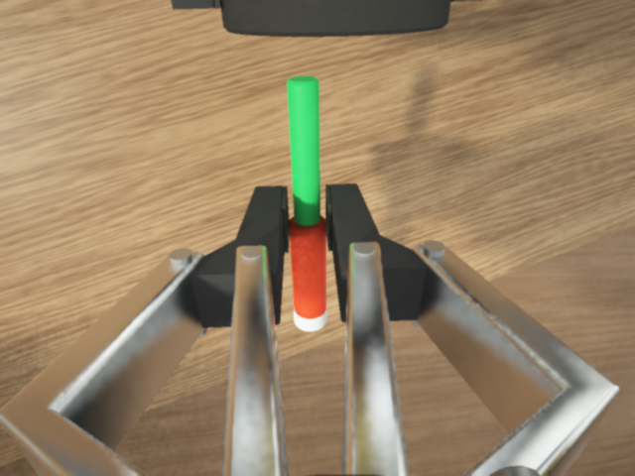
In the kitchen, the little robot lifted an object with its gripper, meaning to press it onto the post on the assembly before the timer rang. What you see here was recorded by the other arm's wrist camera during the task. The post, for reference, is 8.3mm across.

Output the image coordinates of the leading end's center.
(334, 27)
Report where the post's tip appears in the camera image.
(303, 78)
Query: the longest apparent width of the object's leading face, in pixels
223 px
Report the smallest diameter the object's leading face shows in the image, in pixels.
16 px
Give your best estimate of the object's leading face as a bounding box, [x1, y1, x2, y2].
[224, 20, 446, 37]
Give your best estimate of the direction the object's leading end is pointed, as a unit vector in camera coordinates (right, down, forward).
[0.02, 0.85, 0.52]
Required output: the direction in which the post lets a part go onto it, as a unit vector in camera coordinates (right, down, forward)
[0.01, 0.83, 0.56]
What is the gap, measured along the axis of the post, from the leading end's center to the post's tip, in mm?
11.5 mm
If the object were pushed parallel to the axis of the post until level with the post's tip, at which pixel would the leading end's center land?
(333, 77)
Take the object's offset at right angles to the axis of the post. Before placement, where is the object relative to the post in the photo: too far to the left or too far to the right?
It's too far to the right.
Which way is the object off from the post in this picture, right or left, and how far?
Right, 7.9 mm
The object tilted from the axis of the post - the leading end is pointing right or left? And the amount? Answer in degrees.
0°
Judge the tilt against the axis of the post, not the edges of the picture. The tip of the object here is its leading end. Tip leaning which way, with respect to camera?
Toward the camera.
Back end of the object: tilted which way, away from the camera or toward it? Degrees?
Away from the camera, 2°
